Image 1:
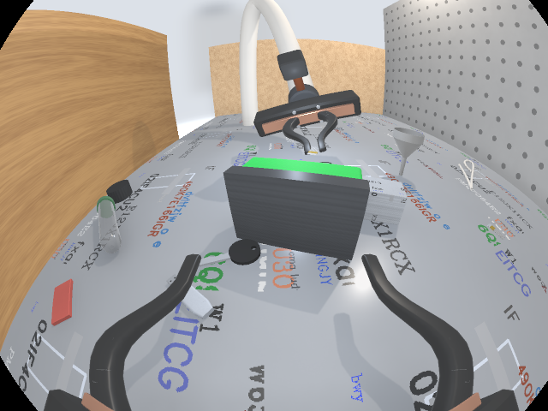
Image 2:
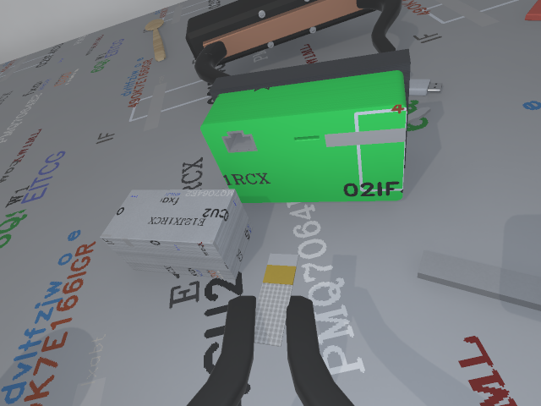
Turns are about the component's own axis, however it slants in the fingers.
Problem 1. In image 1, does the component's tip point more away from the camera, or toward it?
toward
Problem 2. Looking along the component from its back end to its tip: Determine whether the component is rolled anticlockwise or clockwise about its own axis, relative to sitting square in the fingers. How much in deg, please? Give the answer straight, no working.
16° anticlockwise
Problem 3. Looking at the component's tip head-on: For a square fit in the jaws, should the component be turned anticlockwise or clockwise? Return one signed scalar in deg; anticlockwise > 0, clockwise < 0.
16
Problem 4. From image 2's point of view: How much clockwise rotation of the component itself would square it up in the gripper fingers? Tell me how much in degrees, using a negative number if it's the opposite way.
16
